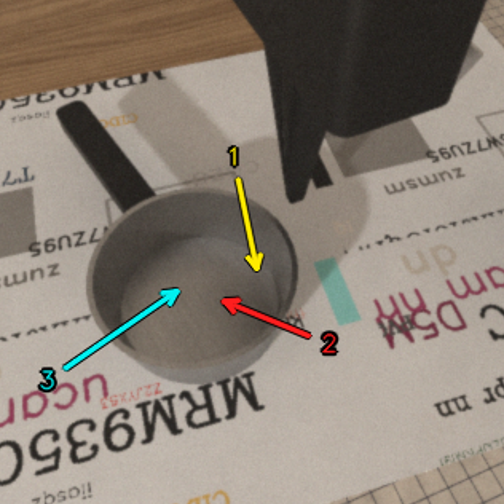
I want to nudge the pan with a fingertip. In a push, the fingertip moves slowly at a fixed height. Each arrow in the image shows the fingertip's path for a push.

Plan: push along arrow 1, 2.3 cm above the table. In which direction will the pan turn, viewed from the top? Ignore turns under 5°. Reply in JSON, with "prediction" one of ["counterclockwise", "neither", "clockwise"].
{"prediction": "clockwise"}

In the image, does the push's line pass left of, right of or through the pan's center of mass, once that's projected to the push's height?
Right of it

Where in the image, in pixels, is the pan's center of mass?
(189, 280)

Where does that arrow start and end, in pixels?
From (238, 179) to (256, 268)
